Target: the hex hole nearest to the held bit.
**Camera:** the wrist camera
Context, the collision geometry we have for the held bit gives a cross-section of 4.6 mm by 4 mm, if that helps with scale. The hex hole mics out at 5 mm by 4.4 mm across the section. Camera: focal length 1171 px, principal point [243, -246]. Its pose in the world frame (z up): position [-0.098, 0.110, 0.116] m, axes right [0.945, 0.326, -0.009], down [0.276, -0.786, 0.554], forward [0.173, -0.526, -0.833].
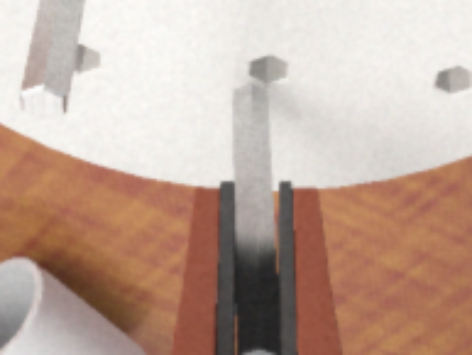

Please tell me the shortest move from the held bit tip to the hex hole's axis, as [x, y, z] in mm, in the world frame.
[1.4, 2.7, 0.0]
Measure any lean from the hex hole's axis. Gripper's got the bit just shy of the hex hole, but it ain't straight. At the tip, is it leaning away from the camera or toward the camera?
Toward
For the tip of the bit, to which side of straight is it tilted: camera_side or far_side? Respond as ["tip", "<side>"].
["tip", "camera_side"]
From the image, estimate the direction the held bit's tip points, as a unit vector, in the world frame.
[-0.04, 0.03, -1.00]
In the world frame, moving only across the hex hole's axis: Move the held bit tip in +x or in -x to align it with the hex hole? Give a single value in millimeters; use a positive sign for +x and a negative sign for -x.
1.4
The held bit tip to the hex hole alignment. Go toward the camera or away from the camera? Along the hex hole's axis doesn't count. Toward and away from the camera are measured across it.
Toward
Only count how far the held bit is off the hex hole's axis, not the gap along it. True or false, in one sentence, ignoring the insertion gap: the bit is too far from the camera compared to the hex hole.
True, it is too far from the camera.
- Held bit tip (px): [249, 94]
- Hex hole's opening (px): [268, 71]
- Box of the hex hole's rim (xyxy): [249, 57, 288, 85]
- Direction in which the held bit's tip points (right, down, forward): [-0.02, -0.59, 0.81]
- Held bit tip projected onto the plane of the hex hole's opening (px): [249, 83]
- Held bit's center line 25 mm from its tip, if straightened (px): [248, 297]
